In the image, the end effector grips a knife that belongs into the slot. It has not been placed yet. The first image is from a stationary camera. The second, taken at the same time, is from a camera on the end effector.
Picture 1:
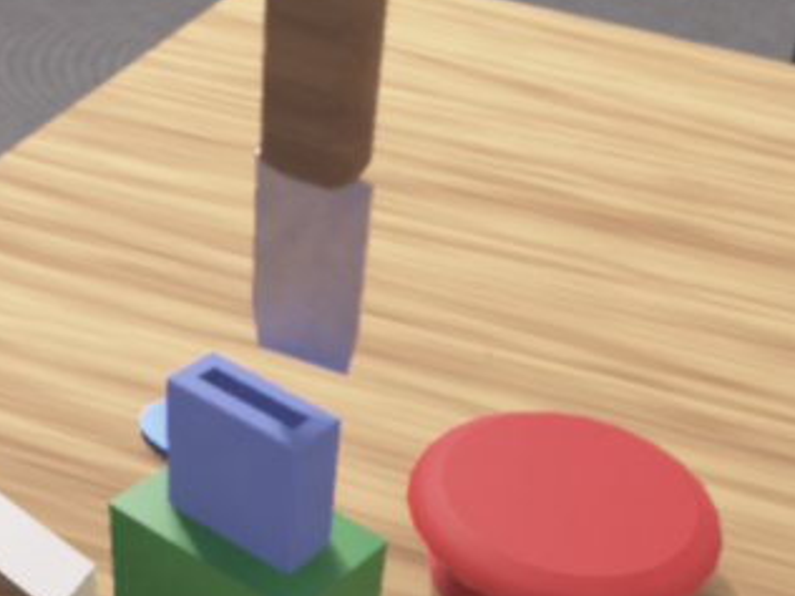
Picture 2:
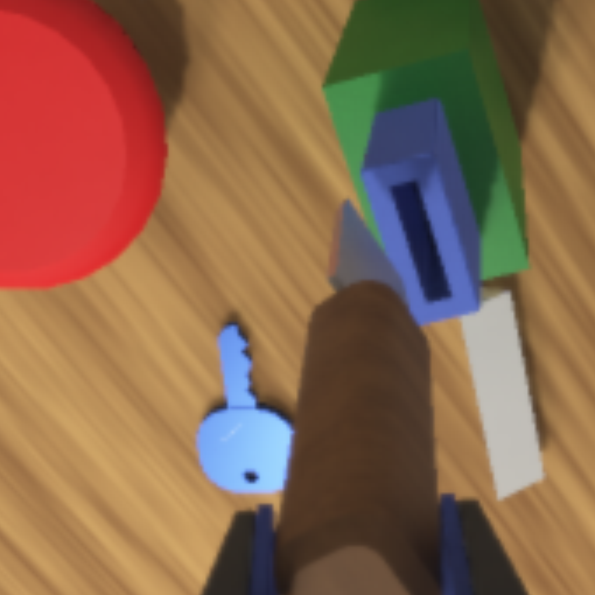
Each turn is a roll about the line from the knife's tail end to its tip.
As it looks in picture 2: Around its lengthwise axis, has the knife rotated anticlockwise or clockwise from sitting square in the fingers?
Anticlockwise

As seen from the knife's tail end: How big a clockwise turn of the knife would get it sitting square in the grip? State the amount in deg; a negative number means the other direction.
30

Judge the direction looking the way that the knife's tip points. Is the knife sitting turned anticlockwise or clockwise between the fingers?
Anticlockwise

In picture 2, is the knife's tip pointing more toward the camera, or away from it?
Away
